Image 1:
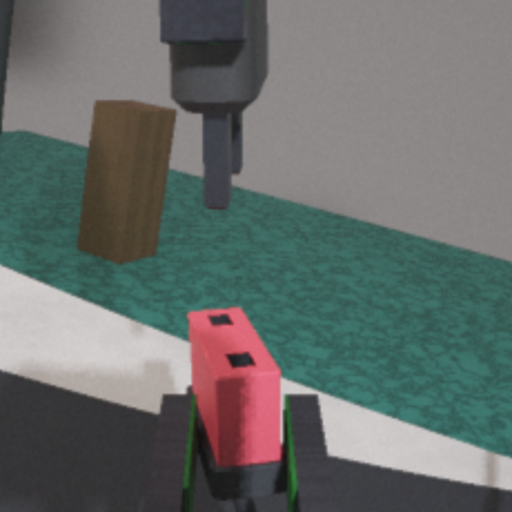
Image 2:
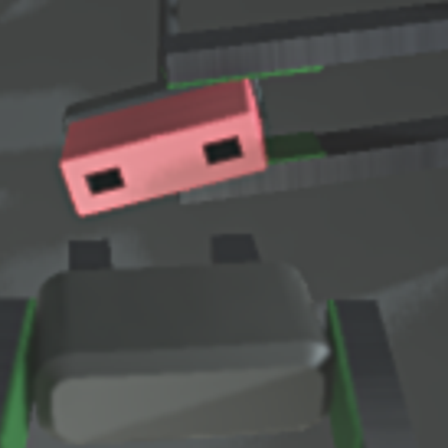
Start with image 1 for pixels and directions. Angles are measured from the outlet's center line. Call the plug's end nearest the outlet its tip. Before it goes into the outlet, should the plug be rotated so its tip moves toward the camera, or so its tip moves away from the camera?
It should be rotated so its tip moves toward the camera.
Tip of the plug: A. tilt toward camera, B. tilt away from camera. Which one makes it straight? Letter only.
A
